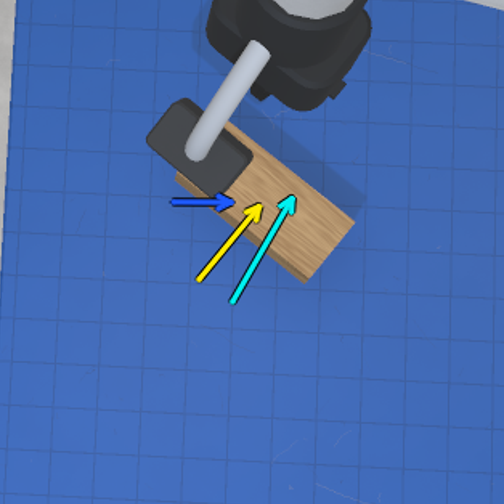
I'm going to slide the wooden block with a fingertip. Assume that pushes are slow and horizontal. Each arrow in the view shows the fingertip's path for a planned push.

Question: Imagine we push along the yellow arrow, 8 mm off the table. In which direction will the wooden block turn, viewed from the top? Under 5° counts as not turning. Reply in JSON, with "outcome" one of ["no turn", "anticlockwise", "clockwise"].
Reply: {"outcome": "no turn"}
